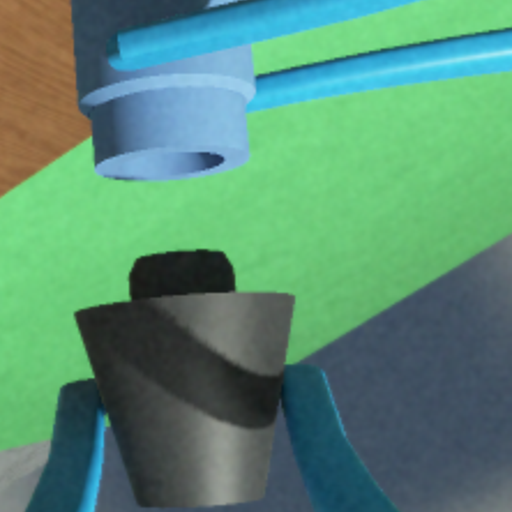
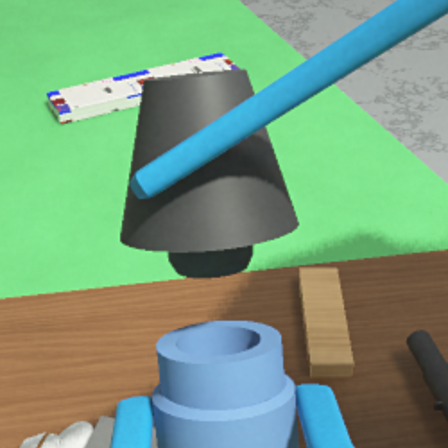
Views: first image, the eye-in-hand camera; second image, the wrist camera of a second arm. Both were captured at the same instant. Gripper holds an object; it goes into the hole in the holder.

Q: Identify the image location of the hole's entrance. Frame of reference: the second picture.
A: [218, 340]
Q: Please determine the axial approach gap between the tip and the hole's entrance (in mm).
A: 11.5
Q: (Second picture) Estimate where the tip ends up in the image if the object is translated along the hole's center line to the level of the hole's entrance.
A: [218, 340]
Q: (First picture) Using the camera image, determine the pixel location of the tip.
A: [179, 256]
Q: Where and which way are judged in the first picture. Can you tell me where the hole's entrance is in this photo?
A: [171, 164]
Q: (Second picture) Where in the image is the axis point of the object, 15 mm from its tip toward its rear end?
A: [203, 170]
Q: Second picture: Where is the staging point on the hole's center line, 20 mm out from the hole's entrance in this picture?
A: [207, 213]
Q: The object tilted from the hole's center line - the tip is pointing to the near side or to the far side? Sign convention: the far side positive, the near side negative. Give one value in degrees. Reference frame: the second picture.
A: 0
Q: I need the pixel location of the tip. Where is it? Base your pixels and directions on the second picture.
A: [211, 268]
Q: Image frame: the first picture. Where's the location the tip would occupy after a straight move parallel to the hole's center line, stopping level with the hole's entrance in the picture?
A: [171, 164]
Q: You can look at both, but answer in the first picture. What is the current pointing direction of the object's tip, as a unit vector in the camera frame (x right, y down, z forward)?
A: [-0.07, -0.98, 0.19]
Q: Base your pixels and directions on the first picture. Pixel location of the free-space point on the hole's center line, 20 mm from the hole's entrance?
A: [185, 326]
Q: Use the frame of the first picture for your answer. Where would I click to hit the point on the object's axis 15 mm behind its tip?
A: [190, 381]
